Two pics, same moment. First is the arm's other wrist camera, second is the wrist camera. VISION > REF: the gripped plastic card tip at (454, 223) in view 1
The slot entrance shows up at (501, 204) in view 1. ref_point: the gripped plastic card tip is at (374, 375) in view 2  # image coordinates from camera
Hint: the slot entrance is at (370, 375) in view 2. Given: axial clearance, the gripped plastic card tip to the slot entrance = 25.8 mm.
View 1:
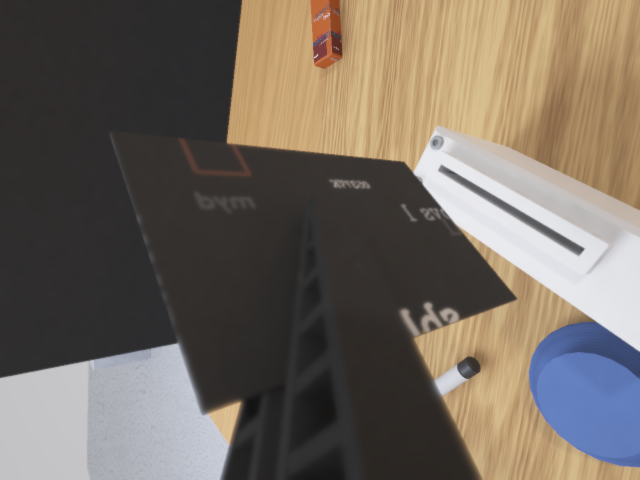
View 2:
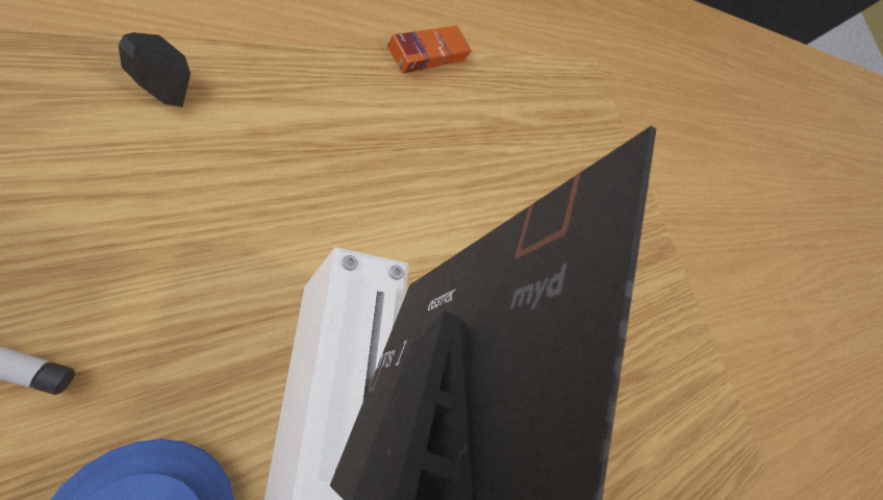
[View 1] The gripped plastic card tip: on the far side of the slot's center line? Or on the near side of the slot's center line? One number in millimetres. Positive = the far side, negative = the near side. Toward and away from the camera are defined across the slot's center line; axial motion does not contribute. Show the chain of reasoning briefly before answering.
View 1: leading end at (454, 223), slot at (501, 204)
View 2: leading end at (374, 375), slot at (370, 375)
Let g be the gap along the axis, d the offset away from view 1's camera, and s the offset downward in view 1
s ≈ 6.7 mm
In view 1 it looks 11.6 mm out along the axis: 0.42 g + 0.91 d - 0.05 s = 11.6
In view 2 it looks 0.3 mm across the axis (down is positive): -0.97 d + 0.24 s = 0.3
Solving: g = 25.5 mm, d = 1.3 mm
Answer: 1.3
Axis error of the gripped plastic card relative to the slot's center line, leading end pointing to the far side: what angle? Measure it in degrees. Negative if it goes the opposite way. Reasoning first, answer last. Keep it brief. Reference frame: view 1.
If it were straight, the gripped plastic card would be seen about 30° from end-on
It's seen about 31° from end-on
Its tail end leans 31 - 30 = 1° to the far side, so its leading end points to the near side
Answer: -1
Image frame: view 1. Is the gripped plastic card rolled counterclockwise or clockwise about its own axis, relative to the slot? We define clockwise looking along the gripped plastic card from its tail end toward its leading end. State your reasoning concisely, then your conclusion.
Across its leading end, its midline runs from (406, 165) to (513, 295)
Matched to the slot, that would run from (395, 183) to (531, 277)
So it's rolled about 16° clockwise
Answer: Clockwise
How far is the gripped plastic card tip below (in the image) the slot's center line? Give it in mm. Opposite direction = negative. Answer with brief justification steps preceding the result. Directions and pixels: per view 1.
Leading end at (454, 223), slot at (501, 204)
Gap along the axis ≈ 25.8 mm
Pushed straight in, it lands at (495, 224)
Its miss has a component of 20.1 px toward the bottom of the picture
Scale that way ≈ 3.01 px/mm
Offset = 20.1 / 3.01 = 6.7 mm
Answer: 6.7
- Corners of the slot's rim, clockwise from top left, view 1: (441, 164), (585, 248), (578, 256), (437, 171)
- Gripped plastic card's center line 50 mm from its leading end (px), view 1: (325, 232)
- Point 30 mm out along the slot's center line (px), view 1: (452, 200)
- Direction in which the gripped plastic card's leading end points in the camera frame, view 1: [0.77, -0.08, 0.63]
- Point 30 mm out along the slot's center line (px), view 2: (404, 369)
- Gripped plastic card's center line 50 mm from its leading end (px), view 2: (455, 363)
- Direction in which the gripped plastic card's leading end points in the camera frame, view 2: [-0.42, 0.28, 0.86]
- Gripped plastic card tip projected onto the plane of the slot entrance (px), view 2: (349, 379)
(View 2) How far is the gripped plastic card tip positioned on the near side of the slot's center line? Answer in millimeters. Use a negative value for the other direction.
6.8
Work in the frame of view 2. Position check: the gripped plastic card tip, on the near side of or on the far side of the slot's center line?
Near side
